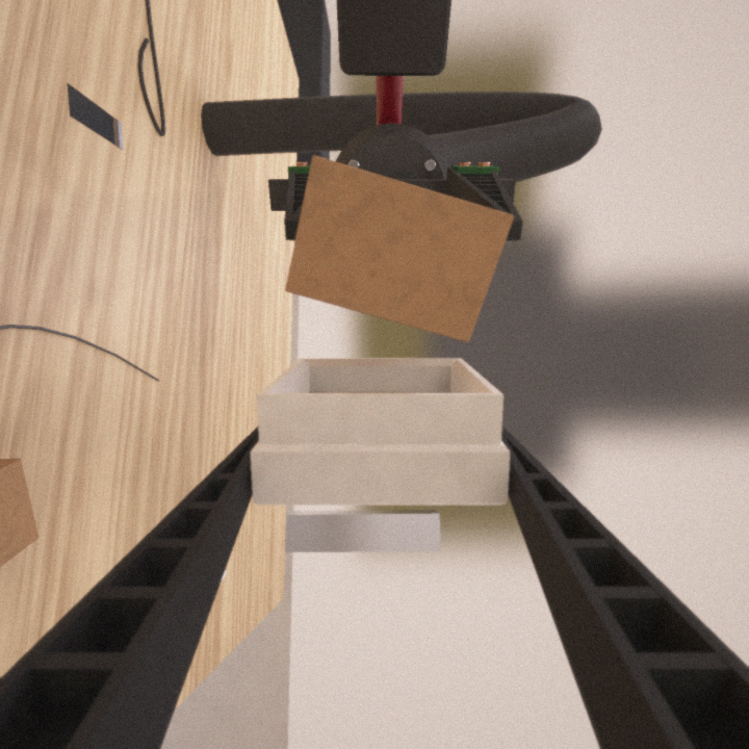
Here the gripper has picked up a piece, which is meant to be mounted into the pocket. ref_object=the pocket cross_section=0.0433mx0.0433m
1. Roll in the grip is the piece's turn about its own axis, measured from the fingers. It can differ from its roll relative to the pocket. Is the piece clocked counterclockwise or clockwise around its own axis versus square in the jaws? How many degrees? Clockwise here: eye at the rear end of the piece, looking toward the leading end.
Clockwise, 1°
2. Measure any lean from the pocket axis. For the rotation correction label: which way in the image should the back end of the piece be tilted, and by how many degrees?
Left, 16°
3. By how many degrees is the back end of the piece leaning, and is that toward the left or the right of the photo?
16°, toward the right.
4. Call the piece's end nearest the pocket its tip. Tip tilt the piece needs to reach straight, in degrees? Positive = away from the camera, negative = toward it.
-10°
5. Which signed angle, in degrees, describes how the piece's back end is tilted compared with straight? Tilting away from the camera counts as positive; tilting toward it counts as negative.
-10°
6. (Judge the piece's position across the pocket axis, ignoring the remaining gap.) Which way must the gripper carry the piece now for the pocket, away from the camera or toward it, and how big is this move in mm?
Toward the camera, 7.2 mm.
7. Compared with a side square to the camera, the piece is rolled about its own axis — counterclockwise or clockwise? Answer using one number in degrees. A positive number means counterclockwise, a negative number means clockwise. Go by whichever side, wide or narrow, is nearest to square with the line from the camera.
2
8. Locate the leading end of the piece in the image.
(380, 299)
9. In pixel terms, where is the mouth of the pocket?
(380, 372)
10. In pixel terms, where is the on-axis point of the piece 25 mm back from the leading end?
(407, 202)
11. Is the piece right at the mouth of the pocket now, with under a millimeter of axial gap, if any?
No
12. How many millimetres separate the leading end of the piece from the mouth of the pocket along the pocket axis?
18.6 mm
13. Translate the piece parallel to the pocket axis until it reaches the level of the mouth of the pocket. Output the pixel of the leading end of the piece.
(380, 368)
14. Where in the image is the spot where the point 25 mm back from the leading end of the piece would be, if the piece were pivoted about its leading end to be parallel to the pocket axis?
(380, 200)
